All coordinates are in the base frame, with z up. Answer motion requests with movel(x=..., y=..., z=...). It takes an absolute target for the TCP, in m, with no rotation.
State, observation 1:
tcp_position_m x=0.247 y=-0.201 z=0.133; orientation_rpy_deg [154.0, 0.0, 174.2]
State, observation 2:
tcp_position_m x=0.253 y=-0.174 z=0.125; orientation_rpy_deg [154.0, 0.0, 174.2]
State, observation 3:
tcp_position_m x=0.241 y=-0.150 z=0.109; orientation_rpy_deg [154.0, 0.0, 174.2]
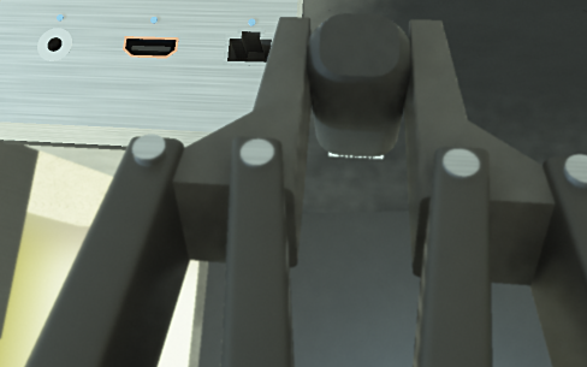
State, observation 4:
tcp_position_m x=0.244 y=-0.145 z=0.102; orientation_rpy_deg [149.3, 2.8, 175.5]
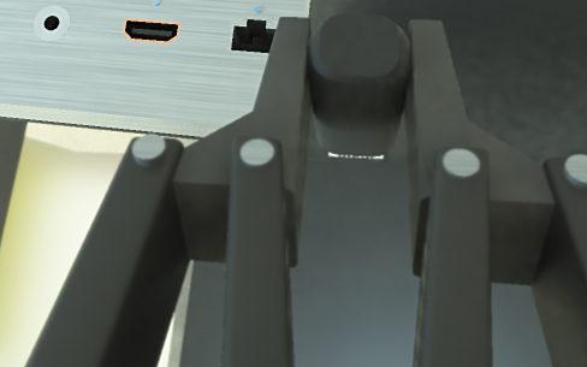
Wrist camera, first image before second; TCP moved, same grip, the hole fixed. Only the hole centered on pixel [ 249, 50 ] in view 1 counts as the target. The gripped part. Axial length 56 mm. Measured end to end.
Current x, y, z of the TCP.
x=0.244 y=-0.145 z=0.102
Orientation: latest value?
[149.3, 2.8, 175.5]
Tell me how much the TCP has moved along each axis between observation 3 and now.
x=0.003 y=0.005 z=-0.007
